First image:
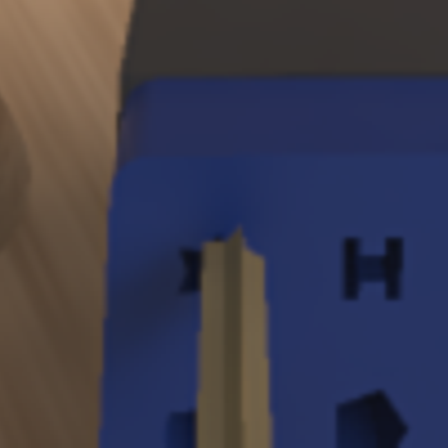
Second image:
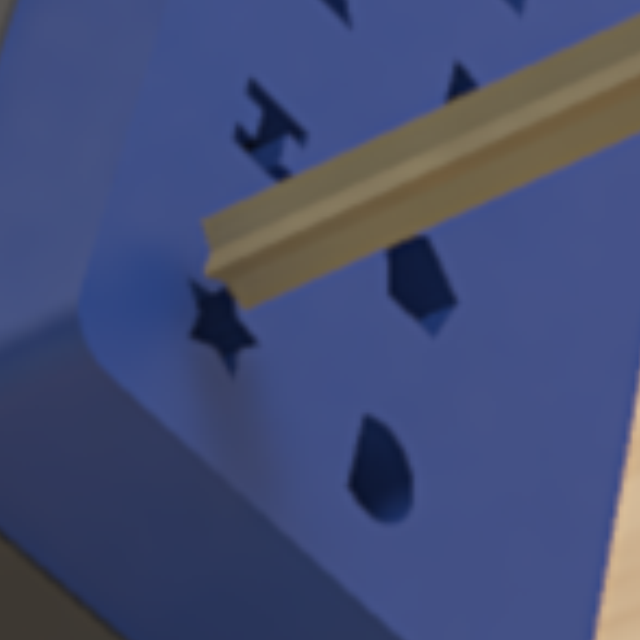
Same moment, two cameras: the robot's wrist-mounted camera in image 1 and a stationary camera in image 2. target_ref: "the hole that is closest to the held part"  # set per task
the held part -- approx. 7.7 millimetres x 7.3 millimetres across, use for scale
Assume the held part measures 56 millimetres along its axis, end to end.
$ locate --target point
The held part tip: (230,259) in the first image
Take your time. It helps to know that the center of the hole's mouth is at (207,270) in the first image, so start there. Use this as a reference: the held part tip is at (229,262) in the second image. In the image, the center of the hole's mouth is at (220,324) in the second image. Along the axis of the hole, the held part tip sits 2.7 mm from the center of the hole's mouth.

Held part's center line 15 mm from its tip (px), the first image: (230,345)
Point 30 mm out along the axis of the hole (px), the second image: (524,186)
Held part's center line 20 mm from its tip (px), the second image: (429,170)
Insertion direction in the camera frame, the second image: [-0.79, 0.33, 0.52]
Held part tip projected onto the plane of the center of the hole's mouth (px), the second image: (202,274)
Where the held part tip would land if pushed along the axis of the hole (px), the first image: (230,245)
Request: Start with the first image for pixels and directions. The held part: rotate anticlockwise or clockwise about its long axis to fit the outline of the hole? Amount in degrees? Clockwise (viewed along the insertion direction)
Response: 2.0° clockwise
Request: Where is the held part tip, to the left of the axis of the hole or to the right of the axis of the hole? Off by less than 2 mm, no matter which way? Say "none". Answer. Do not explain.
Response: Right
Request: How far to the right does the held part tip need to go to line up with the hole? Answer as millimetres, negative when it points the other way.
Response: -2.8
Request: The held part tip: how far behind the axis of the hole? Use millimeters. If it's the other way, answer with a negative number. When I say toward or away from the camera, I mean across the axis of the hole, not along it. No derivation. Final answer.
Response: -2.9
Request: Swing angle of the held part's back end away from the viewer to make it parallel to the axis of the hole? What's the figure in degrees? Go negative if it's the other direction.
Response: 0.0
